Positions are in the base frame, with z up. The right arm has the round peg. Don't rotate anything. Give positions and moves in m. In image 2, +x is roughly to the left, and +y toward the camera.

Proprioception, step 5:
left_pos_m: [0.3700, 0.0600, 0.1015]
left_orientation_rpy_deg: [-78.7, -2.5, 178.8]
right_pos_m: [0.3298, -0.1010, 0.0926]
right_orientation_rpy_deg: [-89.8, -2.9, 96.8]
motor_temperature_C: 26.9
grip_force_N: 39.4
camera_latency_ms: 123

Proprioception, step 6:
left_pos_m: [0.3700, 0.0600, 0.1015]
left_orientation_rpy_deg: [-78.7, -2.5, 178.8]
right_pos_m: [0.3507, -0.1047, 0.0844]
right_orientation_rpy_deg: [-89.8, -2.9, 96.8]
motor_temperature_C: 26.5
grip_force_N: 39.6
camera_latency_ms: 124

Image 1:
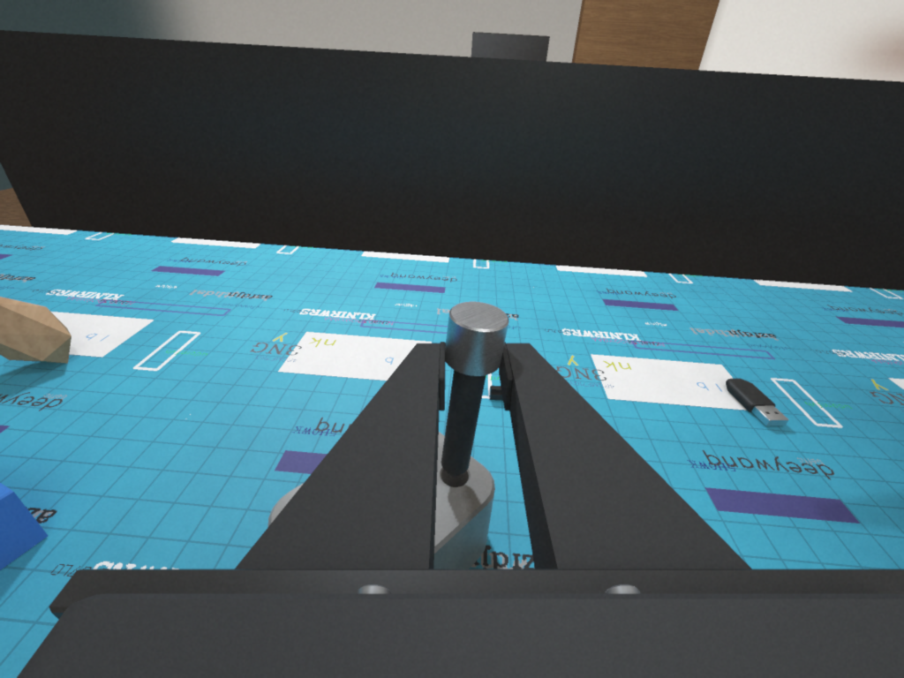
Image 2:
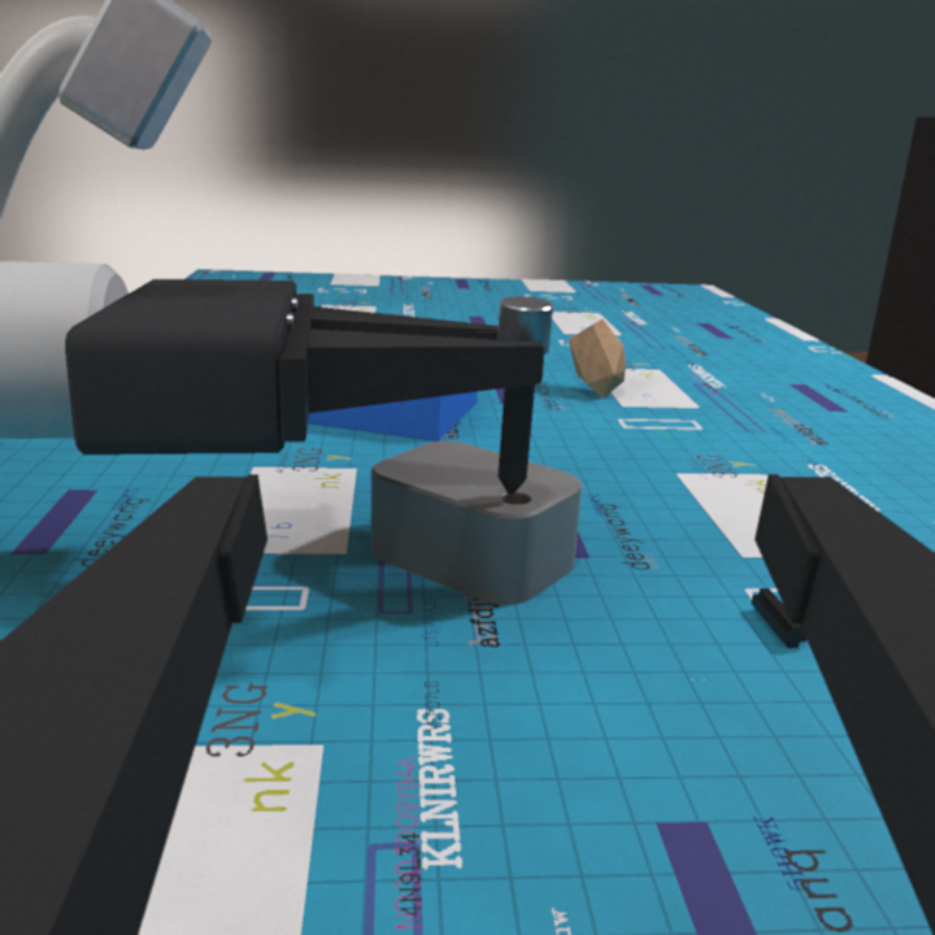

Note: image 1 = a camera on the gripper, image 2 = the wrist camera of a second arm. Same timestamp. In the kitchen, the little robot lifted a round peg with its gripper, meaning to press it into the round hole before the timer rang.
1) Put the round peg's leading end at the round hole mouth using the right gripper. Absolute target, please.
[0.3491, -0.1042, 0.0827]

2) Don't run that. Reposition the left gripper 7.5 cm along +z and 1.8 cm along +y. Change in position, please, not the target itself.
[0.0000, 0.0180, 0.0750]
